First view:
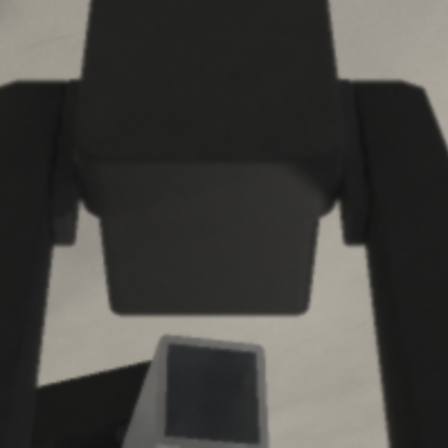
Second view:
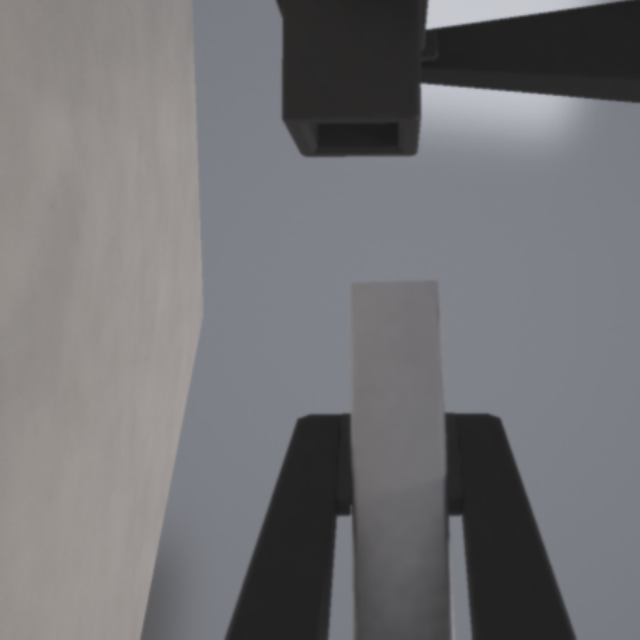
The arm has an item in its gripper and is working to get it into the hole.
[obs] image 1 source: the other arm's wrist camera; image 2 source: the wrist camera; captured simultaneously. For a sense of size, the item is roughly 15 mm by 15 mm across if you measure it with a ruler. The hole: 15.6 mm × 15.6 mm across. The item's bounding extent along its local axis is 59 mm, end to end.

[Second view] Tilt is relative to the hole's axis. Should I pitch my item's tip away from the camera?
No.

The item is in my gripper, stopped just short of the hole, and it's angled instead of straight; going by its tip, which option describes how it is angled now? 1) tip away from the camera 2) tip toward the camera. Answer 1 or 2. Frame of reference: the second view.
1

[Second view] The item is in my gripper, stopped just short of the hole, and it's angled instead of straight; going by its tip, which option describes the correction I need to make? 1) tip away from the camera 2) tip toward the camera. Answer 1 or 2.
2

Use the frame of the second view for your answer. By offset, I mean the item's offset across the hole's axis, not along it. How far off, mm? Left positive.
-7 mm

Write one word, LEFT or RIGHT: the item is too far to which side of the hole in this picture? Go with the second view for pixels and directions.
RIGHT
